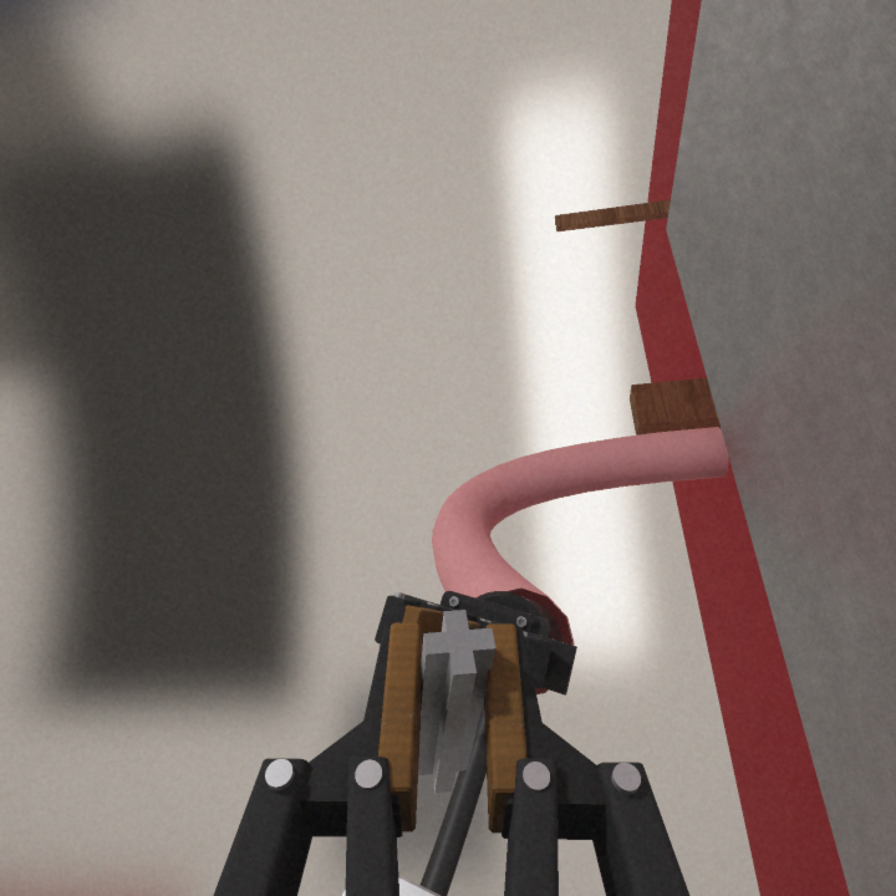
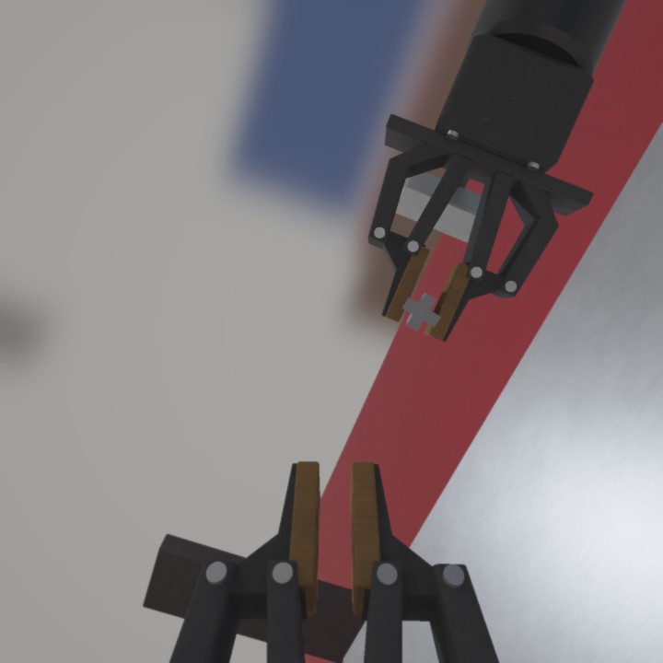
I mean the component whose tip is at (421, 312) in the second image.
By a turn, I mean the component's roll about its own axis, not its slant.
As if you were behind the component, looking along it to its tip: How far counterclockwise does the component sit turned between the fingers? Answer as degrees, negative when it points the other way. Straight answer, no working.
8
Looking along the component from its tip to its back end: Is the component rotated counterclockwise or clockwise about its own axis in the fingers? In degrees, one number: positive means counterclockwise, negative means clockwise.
-8
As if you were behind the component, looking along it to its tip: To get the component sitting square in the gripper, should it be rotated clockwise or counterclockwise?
Clockwise
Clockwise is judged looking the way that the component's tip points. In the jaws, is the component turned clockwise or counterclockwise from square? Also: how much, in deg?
8 deg counterclockwise
